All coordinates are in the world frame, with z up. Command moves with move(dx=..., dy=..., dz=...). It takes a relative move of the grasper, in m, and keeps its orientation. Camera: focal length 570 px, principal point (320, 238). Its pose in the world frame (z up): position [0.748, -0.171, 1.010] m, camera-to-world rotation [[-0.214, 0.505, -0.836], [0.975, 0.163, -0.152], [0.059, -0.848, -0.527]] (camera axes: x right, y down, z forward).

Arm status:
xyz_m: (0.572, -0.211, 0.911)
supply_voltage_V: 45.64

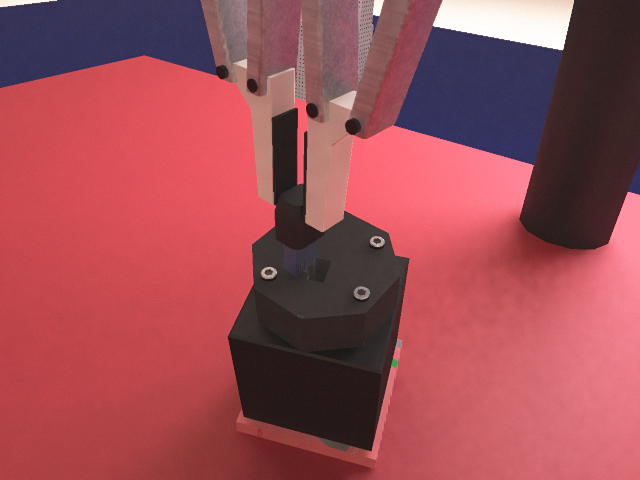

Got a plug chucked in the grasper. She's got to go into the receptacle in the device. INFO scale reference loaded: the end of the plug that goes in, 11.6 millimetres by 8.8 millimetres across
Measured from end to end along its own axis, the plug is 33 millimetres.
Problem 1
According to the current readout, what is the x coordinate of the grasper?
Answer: 0.572 m
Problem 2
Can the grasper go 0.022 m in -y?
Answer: move(dx=0.000, dy=-0.022, dz=0.000)
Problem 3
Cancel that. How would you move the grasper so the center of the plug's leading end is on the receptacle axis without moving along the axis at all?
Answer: move(dx=-0.002, dy=0.007, dz=0.001)
